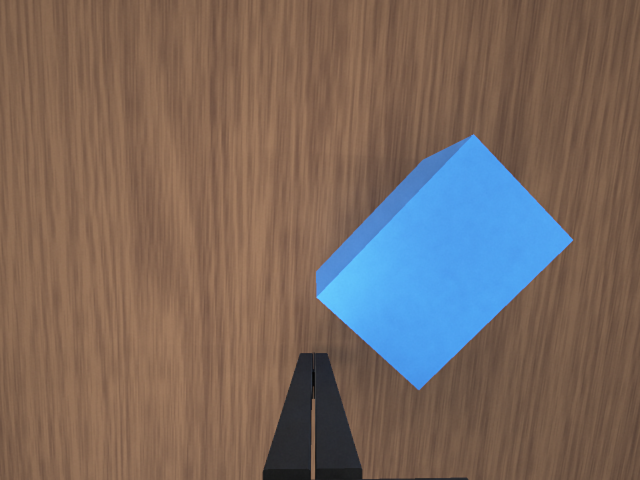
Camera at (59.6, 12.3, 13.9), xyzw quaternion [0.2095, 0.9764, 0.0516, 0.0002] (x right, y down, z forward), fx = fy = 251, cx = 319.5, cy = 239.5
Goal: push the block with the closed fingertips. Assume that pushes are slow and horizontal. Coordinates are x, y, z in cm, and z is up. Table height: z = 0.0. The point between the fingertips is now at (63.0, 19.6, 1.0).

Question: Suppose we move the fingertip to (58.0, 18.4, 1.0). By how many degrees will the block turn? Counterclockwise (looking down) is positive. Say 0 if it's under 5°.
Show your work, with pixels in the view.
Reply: The push goes from (313, 364) to (390, 306).
In the view, it goes mostly right.
The center of mass is at (421, 258). Projected to the push's height, it's at (411, 254).
The push's line passes below the center of mass.
Pushing right, below the center of mass, turns it counterclockwise.
Answer: 14

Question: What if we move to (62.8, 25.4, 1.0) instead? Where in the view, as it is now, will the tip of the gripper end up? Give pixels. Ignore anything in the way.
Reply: (359, 450)
